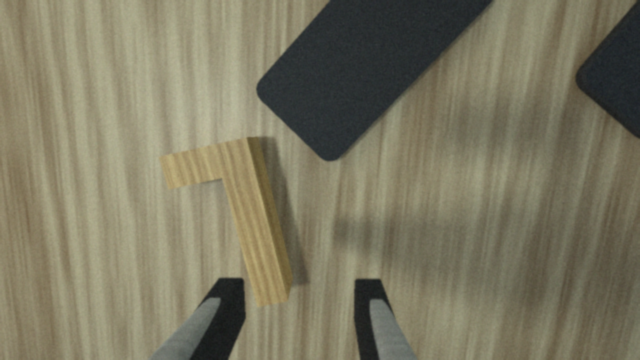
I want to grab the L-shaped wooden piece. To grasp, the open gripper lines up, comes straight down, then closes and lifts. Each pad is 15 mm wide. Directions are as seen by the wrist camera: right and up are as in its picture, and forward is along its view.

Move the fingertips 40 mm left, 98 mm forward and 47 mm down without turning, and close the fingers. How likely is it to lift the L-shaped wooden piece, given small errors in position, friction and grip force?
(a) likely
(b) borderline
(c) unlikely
c

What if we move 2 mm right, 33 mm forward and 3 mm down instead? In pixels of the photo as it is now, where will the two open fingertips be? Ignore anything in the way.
[266, 278] and [350, 279]

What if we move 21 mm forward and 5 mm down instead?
[257, 290] and [348, 291]

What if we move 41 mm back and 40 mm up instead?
[202, 202] and [373, 203]

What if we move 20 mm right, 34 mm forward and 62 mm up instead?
[301, 147] and [385, 147]

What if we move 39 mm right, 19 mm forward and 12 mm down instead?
[342, 307] and [435, 308]

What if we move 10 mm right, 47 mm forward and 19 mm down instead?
[285, 298] and [361, 299]

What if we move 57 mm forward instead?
[270, 259] and [342, 259]
